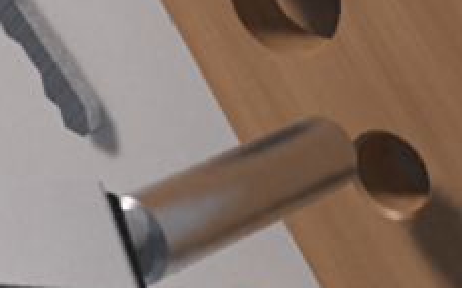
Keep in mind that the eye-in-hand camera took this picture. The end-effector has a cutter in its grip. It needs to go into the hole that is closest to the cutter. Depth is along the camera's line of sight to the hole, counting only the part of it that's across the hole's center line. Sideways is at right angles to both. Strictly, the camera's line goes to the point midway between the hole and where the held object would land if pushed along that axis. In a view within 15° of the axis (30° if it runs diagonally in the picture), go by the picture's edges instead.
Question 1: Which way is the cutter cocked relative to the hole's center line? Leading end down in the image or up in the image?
Down
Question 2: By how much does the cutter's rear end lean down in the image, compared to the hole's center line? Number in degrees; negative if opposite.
-2
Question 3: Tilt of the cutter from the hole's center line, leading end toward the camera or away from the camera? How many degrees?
Away, 7°
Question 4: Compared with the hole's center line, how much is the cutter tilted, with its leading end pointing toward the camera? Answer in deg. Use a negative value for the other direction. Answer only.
-7
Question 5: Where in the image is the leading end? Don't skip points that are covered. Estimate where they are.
(325, 151)
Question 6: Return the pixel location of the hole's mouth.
(388, 174)
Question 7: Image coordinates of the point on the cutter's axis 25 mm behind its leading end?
(167, 224)
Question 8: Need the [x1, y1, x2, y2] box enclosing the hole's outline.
[352, 135, 426, 214]
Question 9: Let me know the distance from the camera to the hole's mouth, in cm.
15.4 cm
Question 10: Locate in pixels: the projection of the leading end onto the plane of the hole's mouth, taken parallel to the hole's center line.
(365, 129)
